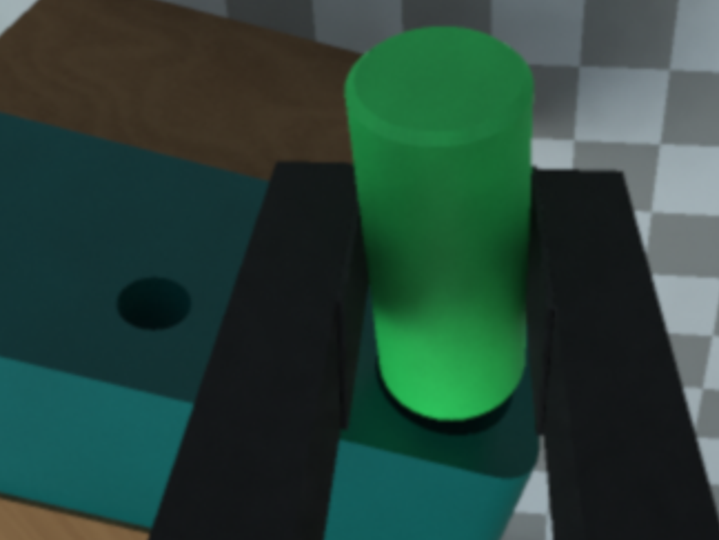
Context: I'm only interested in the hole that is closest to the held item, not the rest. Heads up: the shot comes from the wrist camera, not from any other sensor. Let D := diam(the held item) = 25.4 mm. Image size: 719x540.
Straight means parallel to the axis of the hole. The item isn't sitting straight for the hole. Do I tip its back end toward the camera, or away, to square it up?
Away
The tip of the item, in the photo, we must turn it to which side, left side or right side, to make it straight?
left
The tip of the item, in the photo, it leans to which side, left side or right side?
right
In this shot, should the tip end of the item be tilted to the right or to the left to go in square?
It should be tilted to the left.
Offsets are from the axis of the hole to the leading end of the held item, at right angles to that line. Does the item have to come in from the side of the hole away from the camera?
No
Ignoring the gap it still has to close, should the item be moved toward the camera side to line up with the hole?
No
